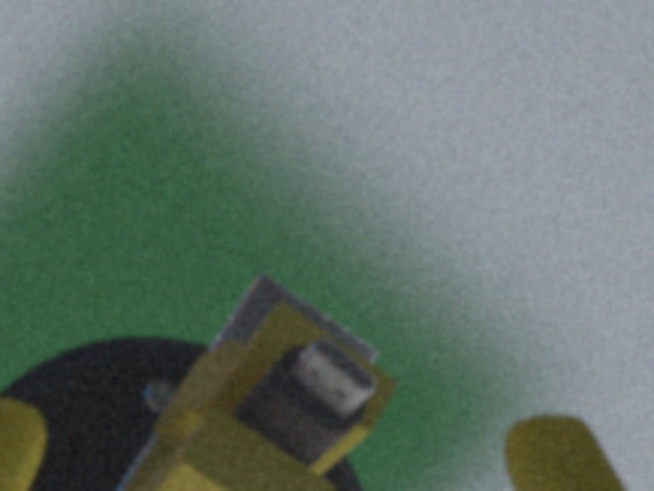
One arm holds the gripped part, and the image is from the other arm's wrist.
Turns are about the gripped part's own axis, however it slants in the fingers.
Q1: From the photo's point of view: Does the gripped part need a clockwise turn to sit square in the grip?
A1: No
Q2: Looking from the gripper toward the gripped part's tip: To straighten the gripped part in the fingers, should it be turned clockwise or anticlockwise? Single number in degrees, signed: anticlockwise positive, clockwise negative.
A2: -7
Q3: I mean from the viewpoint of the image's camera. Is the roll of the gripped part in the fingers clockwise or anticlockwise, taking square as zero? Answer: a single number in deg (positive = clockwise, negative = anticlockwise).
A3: +7
